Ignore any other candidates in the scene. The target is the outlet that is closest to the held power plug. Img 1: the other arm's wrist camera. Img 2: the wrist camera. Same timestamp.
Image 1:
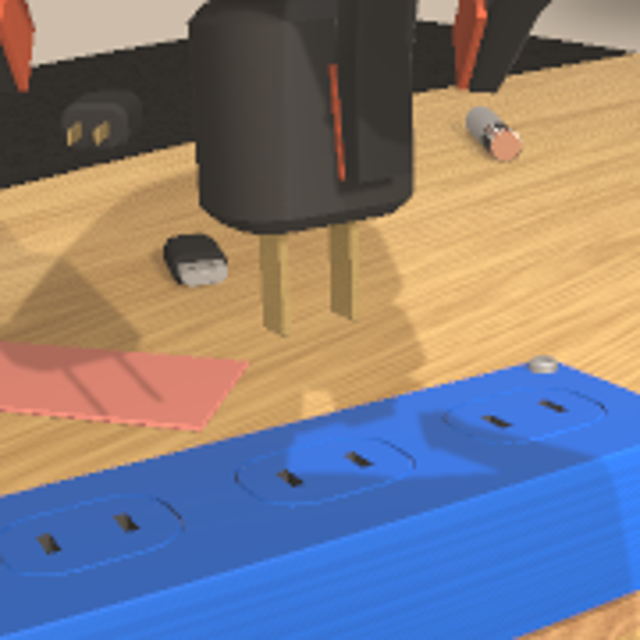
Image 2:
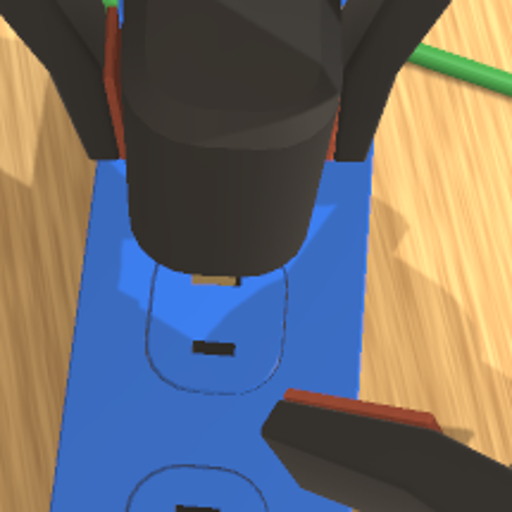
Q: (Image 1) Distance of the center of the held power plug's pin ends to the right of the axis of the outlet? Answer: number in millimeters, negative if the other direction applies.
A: 0
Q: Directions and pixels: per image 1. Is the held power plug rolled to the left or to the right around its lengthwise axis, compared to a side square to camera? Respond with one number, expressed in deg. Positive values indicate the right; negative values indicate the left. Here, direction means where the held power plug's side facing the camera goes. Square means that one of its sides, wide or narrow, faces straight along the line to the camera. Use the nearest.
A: +31
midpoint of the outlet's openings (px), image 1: (324, 469)
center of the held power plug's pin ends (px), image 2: (213, 241)
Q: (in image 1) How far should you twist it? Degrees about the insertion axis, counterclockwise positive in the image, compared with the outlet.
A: -4
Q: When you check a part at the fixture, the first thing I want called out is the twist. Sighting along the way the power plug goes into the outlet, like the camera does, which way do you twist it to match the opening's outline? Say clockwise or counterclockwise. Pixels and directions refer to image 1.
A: clockwise
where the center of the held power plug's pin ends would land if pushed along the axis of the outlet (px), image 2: (216, 313)
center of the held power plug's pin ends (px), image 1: (312, 324)
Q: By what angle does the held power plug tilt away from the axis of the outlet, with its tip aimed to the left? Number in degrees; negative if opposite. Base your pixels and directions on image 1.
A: +2
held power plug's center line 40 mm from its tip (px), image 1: (301, 72)
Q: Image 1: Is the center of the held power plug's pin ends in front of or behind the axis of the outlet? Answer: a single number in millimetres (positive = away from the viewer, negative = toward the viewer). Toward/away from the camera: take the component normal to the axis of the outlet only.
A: 0
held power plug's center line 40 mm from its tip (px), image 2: (228, 67)
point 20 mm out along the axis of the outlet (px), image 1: (315, 353)
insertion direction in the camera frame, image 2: [-0.03, 0.27, 0.96]
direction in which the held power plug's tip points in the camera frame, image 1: [0.05, 0.92, 0.40]
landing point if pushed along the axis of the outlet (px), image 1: (324, 468)
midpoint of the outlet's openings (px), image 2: (217, 313)
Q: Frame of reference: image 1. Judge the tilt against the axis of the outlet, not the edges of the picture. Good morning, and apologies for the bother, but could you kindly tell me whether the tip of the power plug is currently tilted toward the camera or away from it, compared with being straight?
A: Away
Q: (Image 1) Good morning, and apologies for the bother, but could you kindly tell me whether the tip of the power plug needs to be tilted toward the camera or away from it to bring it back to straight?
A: Toward
